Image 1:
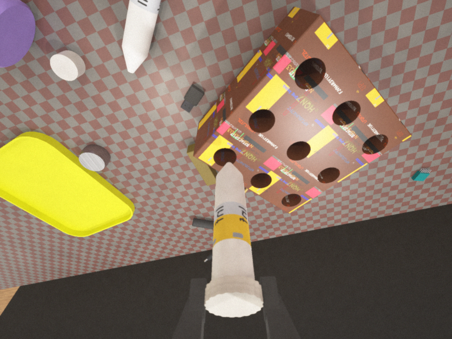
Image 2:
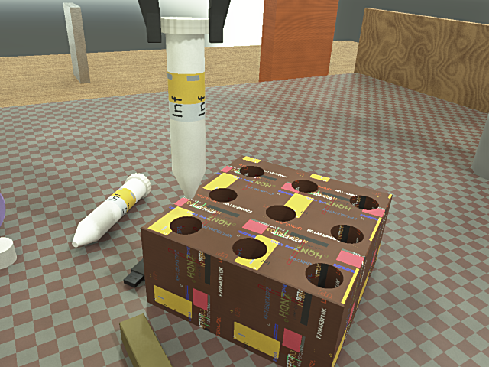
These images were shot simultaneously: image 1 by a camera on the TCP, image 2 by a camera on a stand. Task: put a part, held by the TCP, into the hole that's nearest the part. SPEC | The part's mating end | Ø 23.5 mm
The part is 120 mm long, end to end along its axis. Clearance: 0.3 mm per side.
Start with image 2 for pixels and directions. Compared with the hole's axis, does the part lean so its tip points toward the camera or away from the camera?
Toward
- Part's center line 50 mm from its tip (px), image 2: [187, 130]

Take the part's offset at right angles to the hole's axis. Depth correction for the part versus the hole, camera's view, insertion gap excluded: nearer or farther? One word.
nearer

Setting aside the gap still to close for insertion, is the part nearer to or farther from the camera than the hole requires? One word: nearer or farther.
farther
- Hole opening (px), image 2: [186, 225]
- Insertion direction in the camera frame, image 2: [-0.05, 0.88, 0.47]
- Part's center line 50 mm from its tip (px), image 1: [230, 203]
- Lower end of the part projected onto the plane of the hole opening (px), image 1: [228, 152]
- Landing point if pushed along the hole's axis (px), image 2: [190, 219]
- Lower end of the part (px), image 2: [189, 197]
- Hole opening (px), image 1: [224, 157]
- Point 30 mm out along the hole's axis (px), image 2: [185, 189]
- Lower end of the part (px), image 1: [229, 164]
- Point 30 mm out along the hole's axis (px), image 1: [225, 177]

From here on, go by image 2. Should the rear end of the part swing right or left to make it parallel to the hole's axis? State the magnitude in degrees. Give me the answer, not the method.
Right, 0.5 degrees

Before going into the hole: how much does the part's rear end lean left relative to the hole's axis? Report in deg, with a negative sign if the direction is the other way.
+0.5
